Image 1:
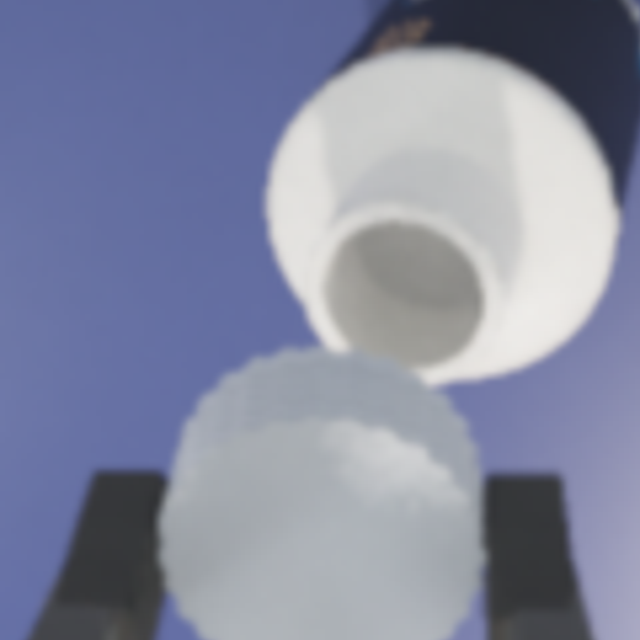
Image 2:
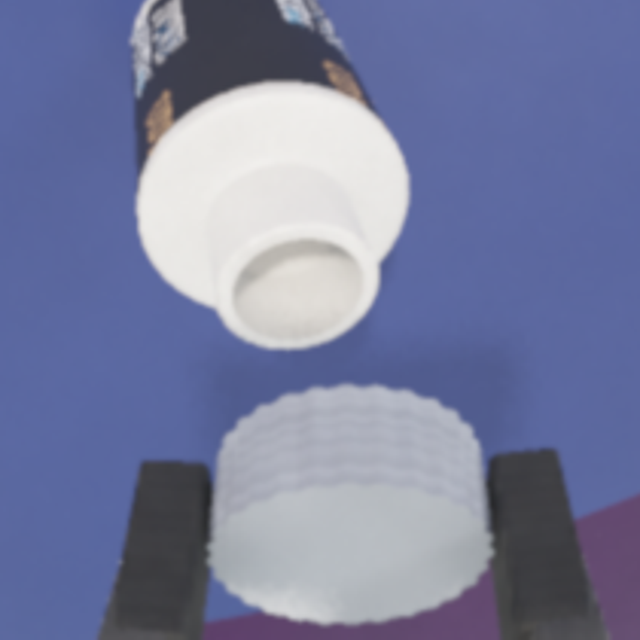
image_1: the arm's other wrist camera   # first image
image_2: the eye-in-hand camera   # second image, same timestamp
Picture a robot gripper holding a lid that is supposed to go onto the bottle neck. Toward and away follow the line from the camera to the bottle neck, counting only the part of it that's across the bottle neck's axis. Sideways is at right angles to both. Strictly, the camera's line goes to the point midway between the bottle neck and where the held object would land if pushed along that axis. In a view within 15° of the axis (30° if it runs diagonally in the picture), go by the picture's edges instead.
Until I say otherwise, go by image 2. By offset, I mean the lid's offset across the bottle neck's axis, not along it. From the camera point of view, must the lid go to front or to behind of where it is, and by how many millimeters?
To behind, 1.9 mm
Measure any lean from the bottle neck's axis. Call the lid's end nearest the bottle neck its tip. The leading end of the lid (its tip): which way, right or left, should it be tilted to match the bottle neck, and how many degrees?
Left, 11.7°
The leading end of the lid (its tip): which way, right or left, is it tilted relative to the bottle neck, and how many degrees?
Right, 11.7°
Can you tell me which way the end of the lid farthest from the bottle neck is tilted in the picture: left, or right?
Left
